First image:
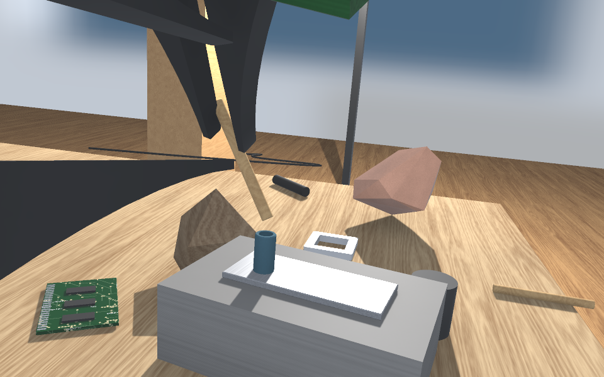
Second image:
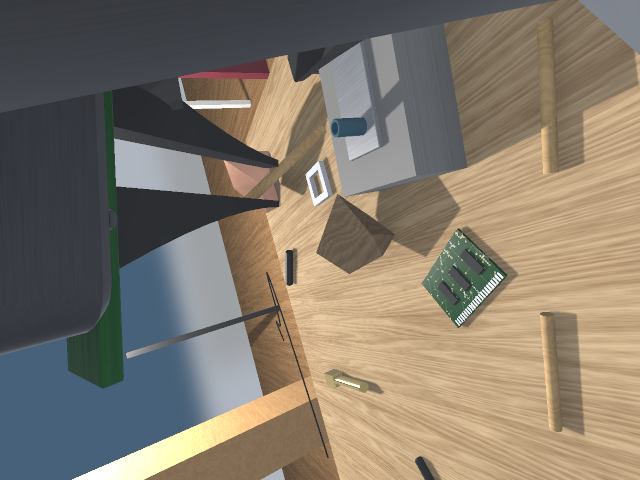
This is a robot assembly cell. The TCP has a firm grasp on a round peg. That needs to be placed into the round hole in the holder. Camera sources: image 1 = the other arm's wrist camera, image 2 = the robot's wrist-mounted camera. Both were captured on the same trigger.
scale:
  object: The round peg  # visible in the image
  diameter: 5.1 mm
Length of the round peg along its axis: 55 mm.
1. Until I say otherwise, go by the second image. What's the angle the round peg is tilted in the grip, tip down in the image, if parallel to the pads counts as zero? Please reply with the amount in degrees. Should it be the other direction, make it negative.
-44
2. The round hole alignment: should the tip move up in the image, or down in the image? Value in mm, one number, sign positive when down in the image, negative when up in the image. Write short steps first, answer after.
Tip at [322, 129], round hole at [334, 128]
Gap along the axis ≈ 6.5 mm
Pushed straight in, it lands at [334, 128]
Its miss has a component of 0.4 px down in the image
Scale that way ≈ 2.08 px/mm
Offset = 0.4 / 2.08 = 0.2 mm
Answer: -0.2
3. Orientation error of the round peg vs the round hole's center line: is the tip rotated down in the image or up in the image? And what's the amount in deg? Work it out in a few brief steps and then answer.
Tip at [322, 129]
50 mm back along its center line: [251, 197]
If it were straight, that would be at [222, 135]
The difference has a component of 63.8 px down in the image
At about 2.28 px/mm, that's 63.8 / 2.28 = 28.0 mm
Its rear end leans asin(28.0 / 50) = 34° that way, so its tip points up in the image
Answer: Up, 34°
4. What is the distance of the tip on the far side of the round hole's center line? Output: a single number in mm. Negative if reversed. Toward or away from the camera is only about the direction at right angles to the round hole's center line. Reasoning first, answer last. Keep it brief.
The second image: tip at [322, 129], round hole at [334, 128]
The first image: tip at [267, 218], round hole at [265, 233]
Let g be the gap along the axis, d the offset away from the second image's camera, and s the offset downward in the second image
s ≈ 0.2 mm
In the second image it looks 6.0 mm out along the axis: 0.86 g + 0.51 d = 6.0
In the first image it looks 0.4 mm across the axis (right is positive): 0.68 d - 0.74 s = 0.4
Solving: g = 6.5 mm, d = 0.8 mm
Answer: +0.8
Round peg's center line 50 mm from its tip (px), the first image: [221, 112]
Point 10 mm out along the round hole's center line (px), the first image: [267, 211]
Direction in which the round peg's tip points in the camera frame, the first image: [0.40, 0.91, -0.08]
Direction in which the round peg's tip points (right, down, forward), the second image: [0.66, -0.71, 0.23]
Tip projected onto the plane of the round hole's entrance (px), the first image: [266, 233]
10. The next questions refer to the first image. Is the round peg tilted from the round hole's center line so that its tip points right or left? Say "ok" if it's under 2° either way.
Right
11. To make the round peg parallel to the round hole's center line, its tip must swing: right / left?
Left
